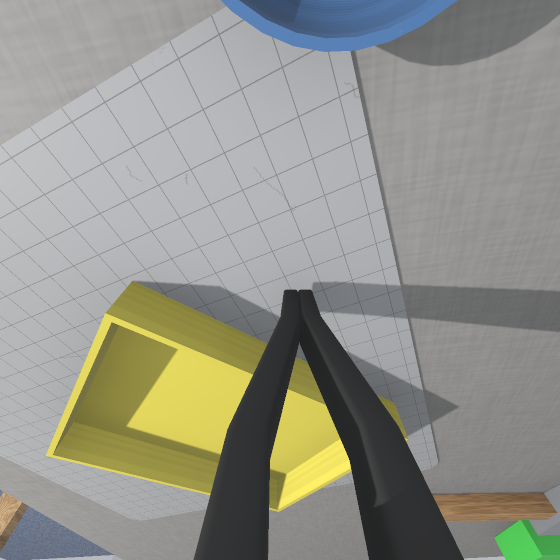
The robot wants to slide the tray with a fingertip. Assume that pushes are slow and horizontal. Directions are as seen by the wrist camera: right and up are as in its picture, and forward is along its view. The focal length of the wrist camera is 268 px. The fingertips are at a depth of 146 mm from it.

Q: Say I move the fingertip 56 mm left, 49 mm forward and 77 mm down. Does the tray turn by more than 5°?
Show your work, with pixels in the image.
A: The push goes from (297, 305) to (216, 404).
In the image, it goes mostly down.
The center of mass is at (227, 419).
The push's line passes left of the center of mass.
Pushing down, left of the center of mass, turns it counterclockwise.
Answer: Yes.
